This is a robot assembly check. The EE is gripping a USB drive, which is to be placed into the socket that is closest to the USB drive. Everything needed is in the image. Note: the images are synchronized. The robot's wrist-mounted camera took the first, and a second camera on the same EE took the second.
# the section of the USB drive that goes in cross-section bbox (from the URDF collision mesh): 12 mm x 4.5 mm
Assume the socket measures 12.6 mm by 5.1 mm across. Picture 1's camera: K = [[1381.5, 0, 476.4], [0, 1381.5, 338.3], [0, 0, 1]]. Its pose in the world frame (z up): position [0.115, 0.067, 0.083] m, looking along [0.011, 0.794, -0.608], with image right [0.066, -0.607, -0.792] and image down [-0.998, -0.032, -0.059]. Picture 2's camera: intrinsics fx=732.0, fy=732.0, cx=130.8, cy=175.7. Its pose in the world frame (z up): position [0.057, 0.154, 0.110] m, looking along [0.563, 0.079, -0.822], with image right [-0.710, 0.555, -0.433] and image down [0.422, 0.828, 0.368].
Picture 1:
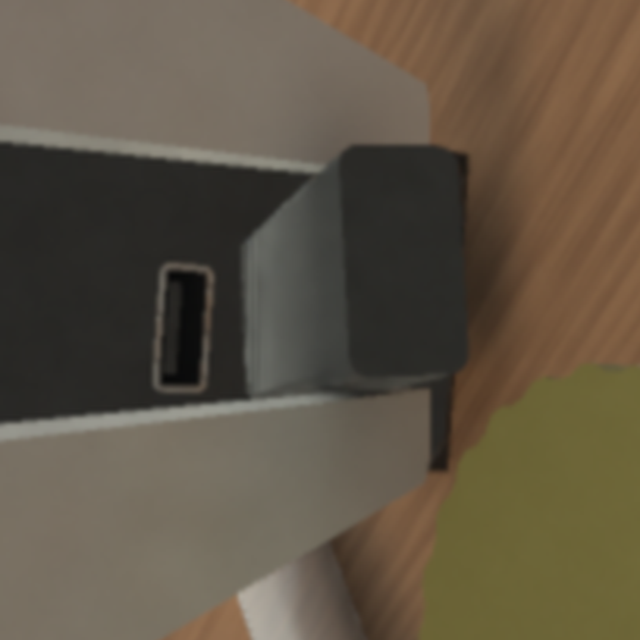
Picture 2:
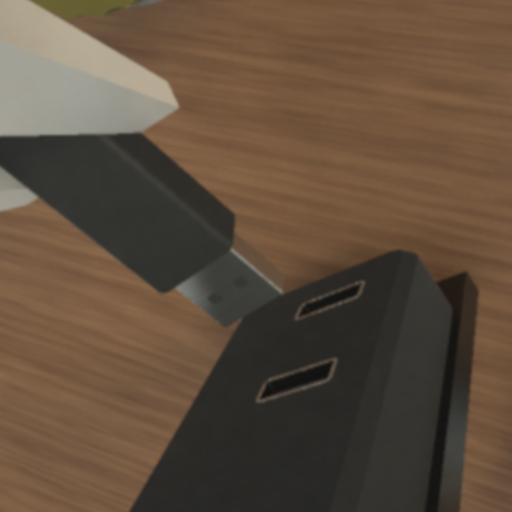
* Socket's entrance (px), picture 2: [296, 380]

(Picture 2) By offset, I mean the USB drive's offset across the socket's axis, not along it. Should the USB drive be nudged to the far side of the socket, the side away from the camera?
No

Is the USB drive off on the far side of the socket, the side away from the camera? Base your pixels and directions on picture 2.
Yes
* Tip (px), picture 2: [254, 301]

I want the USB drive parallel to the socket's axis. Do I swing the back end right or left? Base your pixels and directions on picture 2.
Right

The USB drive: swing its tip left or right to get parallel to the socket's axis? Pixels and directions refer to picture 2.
Left
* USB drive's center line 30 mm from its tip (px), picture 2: [110, 181]

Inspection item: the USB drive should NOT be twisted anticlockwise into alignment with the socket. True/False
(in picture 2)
True

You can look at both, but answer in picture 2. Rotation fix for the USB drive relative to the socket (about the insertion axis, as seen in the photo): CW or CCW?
CW
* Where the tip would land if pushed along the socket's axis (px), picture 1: [206, 329]
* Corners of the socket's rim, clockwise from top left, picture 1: [165, 267], [209, 271], [201, 388], [157, 386]
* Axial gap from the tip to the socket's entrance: 13.2 mm
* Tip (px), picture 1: [266, 332]
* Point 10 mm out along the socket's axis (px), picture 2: [260, 327]

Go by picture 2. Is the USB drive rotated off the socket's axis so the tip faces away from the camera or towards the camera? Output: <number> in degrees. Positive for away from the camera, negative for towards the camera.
+13
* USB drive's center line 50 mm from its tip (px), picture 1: [402, 260]
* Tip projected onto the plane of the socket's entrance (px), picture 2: [300, 370]
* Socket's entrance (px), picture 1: [183, 328]
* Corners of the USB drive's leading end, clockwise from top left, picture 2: [227, 308], [284, 273], [284, 293], [225, 329]
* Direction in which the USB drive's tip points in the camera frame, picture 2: [0.73, 0.62, 0.28]
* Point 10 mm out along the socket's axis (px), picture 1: [226, 331]

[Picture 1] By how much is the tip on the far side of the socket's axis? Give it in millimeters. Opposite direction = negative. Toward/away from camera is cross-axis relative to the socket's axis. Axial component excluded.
+2.7

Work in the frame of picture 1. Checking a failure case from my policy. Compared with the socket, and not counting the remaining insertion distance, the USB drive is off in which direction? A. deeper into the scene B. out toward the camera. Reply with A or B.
A
